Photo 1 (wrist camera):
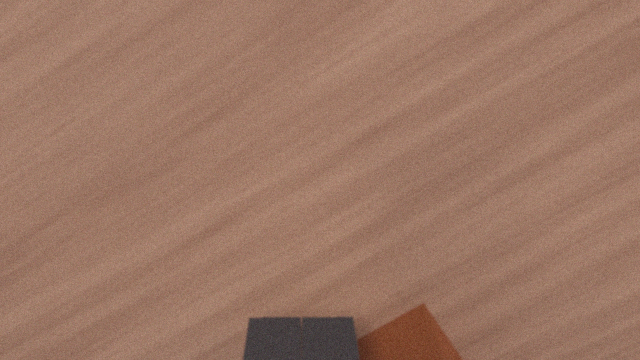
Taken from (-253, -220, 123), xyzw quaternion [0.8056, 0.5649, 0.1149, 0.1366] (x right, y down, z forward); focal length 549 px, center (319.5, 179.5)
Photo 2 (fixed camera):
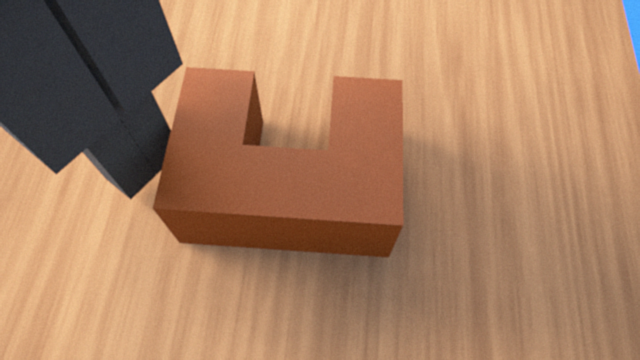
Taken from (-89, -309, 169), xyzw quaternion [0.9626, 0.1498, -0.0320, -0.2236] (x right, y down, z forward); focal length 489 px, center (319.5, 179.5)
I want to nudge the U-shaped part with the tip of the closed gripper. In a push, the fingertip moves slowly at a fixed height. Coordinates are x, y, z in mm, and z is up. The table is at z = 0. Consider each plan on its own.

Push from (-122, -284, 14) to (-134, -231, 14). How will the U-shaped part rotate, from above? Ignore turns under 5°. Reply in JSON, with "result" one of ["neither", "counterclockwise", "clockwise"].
{"result": "clockwise"}

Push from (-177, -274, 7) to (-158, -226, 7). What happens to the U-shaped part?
It slides, and turns clockwise by about 25° (seen from above).

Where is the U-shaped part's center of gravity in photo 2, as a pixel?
(287, 170)

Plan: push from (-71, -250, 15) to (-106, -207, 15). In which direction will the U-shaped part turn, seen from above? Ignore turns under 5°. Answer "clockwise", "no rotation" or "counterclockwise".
counterclockwise

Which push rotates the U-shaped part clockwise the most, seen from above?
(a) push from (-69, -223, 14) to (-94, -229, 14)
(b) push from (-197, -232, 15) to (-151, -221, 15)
(b)
